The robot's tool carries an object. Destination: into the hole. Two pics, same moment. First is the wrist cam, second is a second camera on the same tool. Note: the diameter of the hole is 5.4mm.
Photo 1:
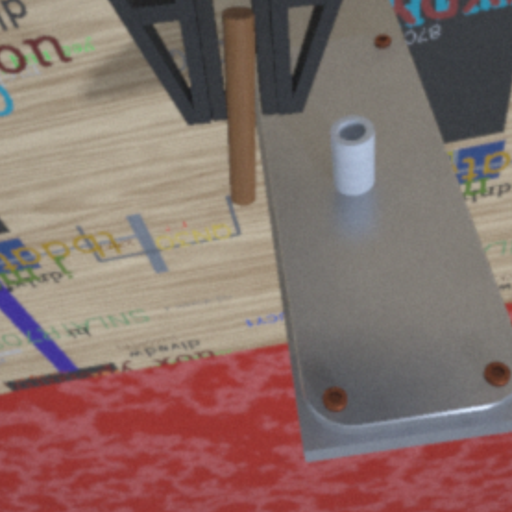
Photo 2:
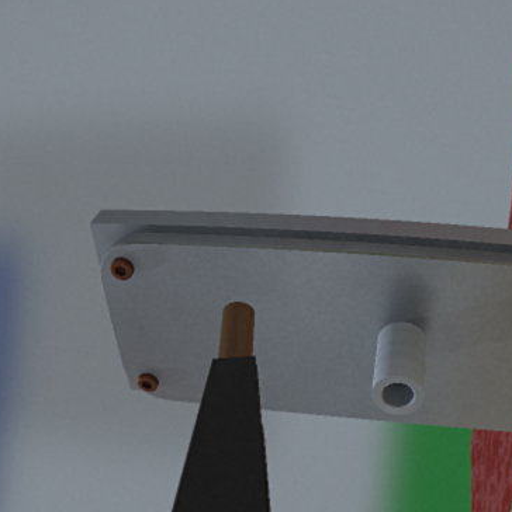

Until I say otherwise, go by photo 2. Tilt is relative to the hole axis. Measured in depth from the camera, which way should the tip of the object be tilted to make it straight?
Away from the camera
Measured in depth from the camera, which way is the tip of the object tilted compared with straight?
Toward the camera
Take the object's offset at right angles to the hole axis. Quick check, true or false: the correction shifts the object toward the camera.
False
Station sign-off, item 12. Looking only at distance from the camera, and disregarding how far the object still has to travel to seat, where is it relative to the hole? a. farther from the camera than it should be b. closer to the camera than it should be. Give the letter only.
b
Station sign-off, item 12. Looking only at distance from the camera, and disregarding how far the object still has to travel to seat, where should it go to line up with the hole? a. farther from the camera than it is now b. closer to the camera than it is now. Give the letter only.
a
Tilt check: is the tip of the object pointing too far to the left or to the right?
left
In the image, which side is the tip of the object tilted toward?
Left
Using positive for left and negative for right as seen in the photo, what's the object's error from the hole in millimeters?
+25.5 mm
